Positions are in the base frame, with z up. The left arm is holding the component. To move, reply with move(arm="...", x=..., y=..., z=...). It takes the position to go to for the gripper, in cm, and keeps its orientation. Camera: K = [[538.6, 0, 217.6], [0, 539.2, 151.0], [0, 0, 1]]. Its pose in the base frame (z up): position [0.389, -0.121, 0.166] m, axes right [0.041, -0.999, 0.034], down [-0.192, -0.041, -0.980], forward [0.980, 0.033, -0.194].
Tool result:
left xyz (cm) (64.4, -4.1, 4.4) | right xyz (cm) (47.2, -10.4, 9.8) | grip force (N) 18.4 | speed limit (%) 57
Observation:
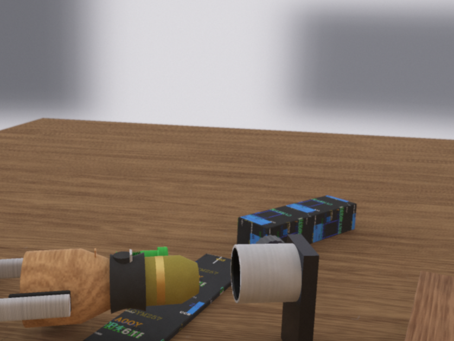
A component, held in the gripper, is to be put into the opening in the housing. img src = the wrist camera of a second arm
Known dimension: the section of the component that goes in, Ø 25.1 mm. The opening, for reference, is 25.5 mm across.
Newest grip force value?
18.4 N

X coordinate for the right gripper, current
47.2

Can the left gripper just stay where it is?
move(arm="left", x=64.4, y=-4.1, z=4.4)
